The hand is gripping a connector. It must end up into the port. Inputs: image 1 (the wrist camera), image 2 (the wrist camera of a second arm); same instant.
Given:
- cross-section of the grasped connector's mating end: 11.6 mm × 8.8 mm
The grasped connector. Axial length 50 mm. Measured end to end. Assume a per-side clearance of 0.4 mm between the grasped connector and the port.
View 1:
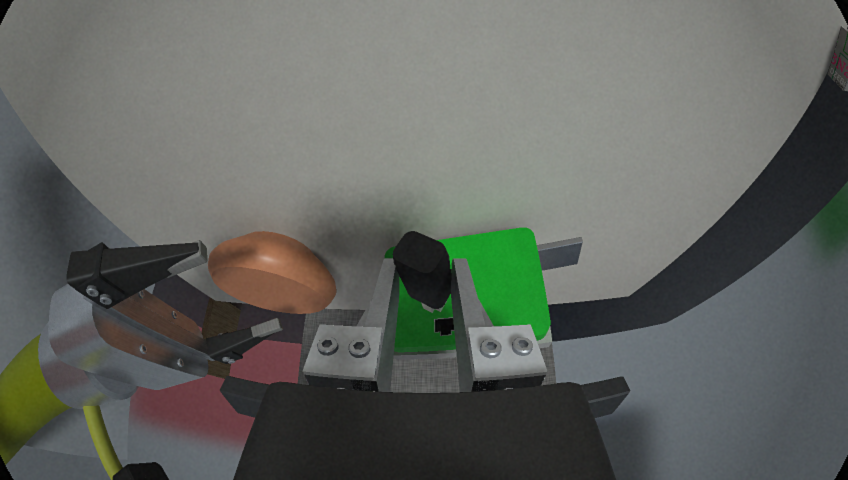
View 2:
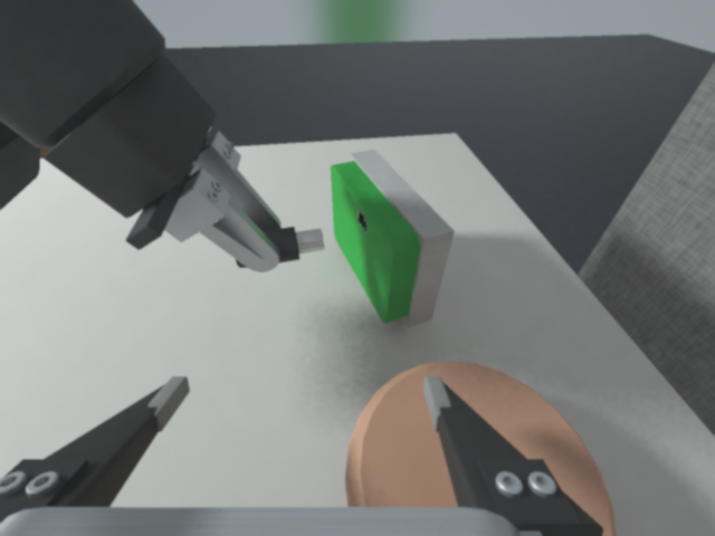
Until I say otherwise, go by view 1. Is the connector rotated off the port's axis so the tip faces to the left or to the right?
Left

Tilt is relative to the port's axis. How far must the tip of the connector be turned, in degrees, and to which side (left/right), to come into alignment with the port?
8.8 degrees, right

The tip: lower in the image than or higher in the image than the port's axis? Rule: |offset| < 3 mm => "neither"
Higher

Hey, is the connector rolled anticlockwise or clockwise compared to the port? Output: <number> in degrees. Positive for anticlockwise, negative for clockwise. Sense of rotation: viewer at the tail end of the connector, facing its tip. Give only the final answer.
-30.3

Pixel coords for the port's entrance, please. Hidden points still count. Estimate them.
(445, 324)

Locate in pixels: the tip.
(433, 301)

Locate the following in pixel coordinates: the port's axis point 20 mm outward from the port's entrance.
(436, 315)

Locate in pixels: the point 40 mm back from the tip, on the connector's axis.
(422, 264)

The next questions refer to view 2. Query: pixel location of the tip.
(322, 239)

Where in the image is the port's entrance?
(362, 221)

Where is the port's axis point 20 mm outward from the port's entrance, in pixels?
(331, 229)

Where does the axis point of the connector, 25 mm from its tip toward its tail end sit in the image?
(280, 245)

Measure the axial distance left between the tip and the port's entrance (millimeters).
26 mm

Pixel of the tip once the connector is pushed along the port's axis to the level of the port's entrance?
(362, 229)

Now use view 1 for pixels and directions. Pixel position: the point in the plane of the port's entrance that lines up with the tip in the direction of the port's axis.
(444, 315)

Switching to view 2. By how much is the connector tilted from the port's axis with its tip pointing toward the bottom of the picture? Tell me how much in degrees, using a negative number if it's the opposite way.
+5.1

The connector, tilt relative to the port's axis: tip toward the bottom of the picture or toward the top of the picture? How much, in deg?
Down, 5.1°
